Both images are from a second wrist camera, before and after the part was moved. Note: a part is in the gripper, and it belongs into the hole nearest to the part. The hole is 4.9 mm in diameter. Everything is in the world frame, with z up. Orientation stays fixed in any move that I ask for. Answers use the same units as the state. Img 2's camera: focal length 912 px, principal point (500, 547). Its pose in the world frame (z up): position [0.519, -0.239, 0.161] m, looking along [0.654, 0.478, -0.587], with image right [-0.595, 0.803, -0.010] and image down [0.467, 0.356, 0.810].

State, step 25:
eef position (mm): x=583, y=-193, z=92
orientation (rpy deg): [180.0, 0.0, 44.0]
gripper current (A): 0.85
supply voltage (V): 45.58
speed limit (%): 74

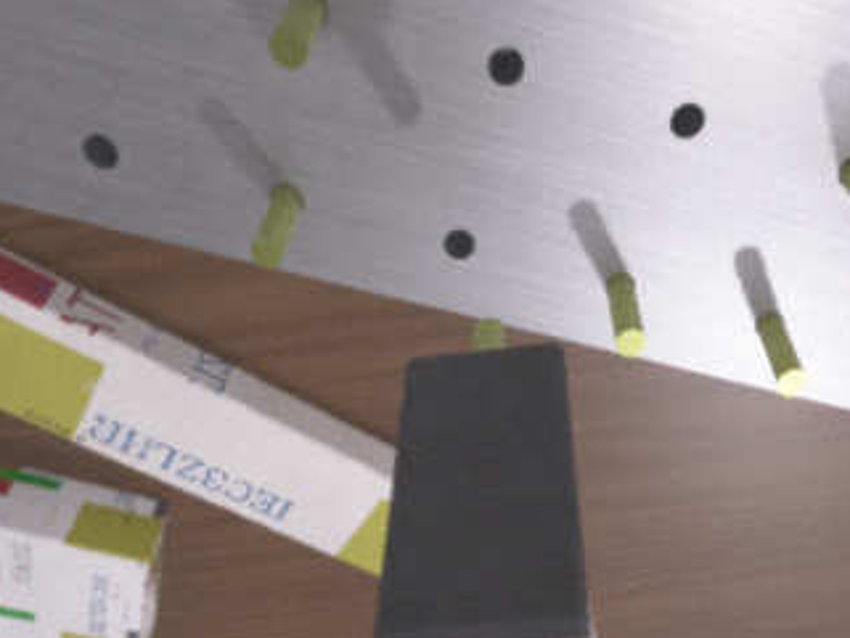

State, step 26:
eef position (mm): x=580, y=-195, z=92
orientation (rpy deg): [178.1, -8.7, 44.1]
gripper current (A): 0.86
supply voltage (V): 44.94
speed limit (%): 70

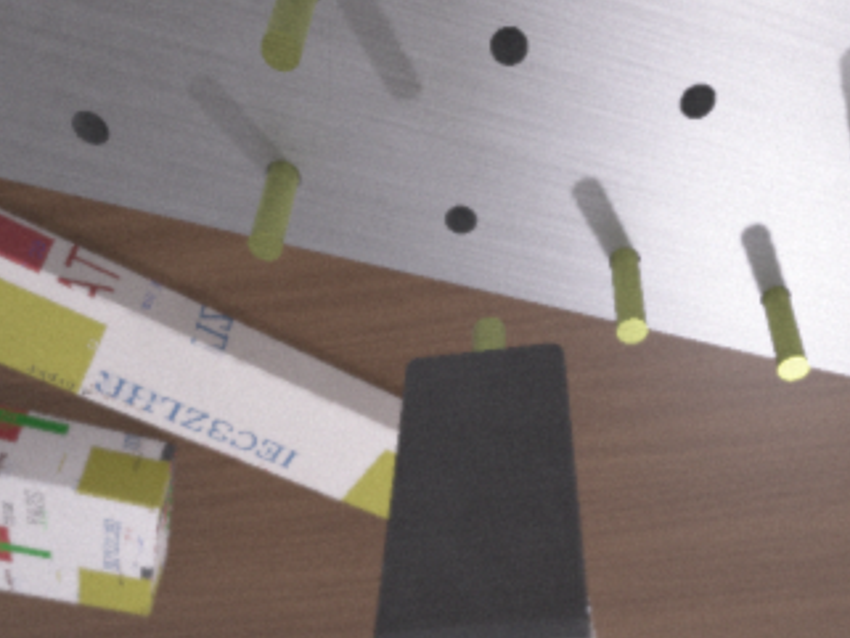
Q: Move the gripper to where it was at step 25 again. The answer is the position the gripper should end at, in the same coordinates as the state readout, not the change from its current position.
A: x=583, y=-193, z=92

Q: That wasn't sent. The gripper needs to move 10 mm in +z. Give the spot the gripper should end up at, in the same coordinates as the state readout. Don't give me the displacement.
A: x=580, y=-195, z=102
